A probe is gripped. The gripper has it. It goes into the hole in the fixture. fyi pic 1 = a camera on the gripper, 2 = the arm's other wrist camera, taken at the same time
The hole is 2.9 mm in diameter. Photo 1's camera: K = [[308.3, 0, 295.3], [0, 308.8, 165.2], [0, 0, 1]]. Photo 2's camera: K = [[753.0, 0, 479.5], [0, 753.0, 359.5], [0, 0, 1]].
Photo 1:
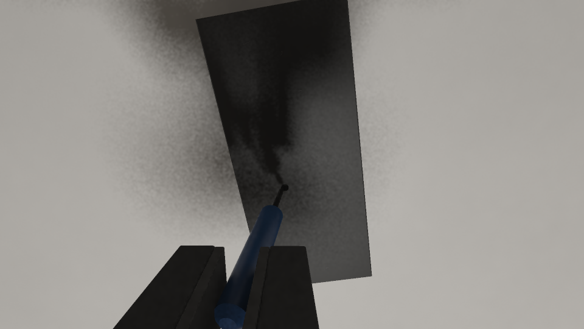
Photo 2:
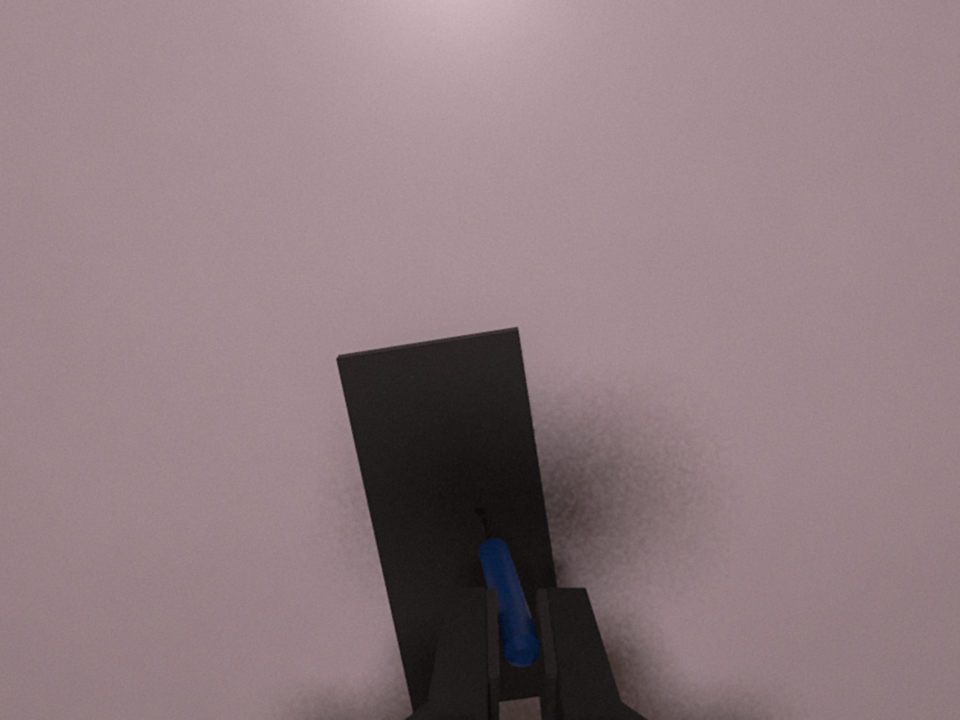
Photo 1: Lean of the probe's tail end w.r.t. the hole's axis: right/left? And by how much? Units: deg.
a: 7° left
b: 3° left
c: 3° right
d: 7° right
a

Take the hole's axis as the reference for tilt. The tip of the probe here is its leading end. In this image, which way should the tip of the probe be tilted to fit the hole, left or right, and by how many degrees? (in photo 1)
Left, 7 degrees

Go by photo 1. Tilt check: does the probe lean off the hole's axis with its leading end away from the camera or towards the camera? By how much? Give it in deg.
1° towards
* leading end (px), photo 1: (282, 187)
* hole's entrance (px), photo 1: (284, 187)
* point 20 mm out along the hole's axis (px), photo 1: (282, 214)
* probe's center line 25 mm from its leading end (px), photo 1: (268, 223)
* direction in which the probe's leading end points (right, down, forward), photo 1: [0.14, -0.37, 0.92]
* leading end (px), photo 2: (482, 515)
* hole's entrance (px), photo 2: (479, 510)
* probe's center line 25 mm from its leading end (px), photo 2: (496, 561)
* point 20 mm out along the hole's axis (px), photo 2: (479, 546)
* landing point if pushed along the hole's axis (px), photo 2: (482, 512)
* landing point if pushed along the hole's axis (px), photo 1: (282, 186)

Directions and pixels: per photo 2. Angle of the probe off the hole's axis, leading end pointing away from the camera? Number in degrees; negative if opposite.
0
